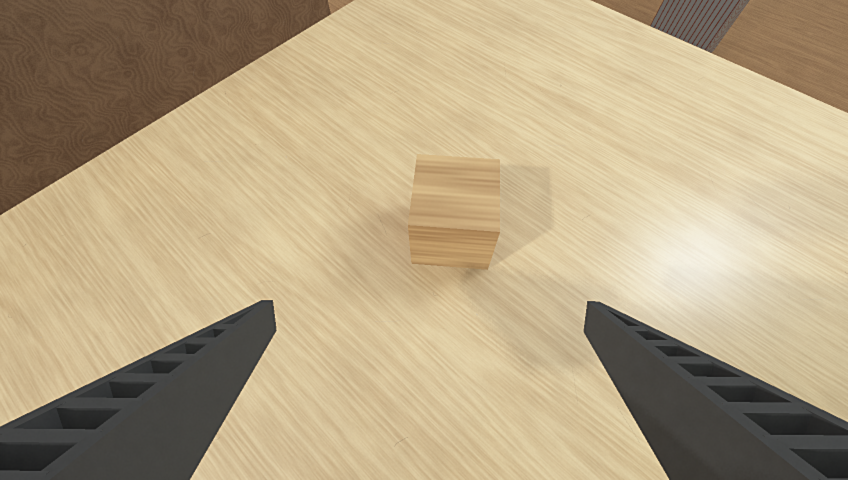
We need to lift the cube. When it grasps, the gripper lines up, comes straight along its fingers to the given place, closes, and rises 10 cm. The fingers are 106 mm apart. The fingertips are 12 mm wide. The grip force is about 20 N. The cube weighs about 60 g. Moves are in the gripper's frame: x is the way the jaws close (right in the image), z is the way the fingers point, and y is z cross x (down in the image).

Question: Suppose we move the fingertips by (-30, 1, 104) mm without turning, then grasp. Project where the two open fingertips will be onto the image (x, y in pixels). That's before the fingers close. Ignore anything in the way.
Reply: (290, 235) and (467, 235)

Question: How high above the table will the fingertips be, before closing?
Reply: 12 mm

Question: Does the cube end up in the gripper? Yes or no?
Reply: No
